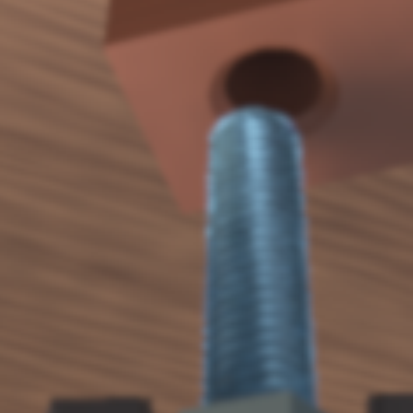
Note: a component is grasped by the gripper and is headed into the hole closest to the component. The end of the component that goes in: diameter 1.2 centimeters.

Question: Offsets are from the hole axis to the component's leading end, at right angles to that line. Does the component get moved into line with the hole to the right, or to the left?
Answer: right
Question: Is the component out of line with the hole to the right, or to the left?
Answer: left
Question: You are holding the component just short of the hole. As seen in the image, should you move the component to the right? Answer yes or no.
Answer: Yes
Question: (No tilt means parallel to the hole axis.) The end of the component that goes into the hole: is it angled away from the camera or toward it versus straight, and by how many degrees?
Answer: Away from the camera, 3°
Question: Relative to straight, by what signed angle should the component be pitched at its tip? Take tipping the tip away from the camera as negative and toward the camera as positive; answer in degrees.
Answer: +3°
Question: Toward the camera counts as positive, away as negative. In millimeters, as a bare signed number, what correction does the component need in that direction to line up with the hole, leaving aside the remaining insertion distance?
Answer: 3.4
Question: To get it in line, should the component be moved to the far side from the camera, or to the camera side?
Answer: To the camera side, 3.4 mm.
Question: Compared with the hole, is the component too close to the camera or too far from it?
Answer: Too far
